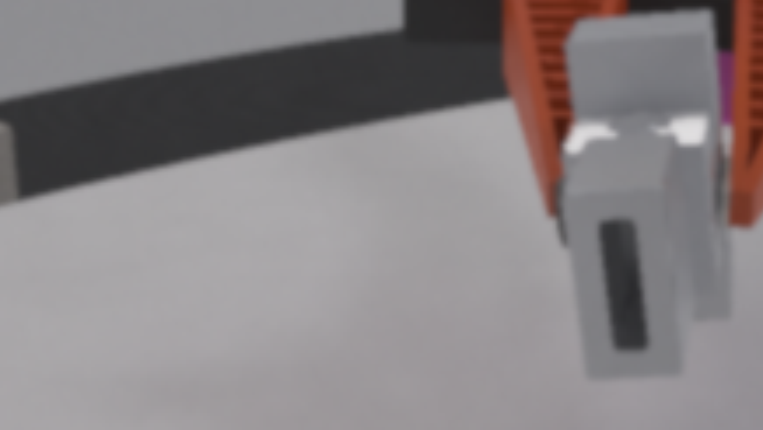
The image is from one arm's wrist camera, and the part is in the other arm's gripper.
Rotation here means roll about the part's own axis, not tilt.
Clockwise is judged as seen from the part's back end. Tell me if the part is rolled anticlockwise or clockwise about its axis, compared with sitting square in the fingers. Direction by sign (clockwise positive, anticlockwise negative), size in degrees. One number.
8
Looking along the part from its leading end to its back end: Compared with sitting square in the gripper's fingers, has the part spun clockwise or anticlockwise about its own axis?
anticlockwise
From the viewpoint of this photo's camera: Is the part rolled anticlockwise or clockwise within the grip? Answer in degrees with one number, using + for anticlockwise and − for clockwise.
8
